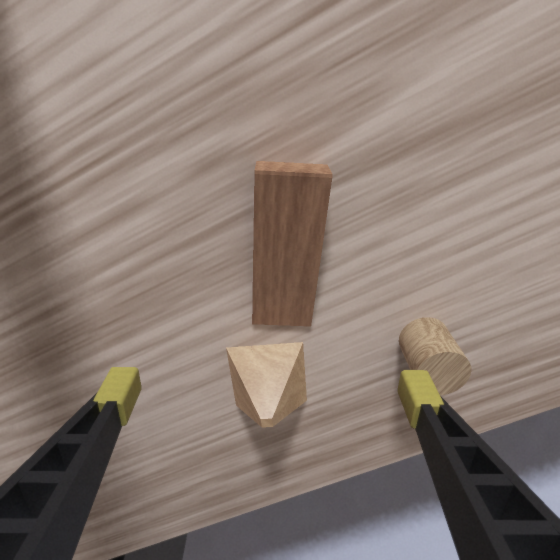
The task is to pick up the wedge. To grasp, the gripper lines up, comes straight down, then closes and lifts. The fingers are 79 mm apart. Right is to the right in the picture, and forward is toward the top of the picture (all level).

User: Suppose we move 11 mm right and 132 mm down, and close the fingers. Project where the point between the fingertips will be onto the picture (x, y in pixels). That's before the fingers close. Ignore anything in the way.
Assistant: (291, 229)

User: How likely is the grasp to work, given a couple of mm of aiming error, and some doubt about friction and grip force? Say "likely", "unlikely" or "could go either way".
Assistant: likely
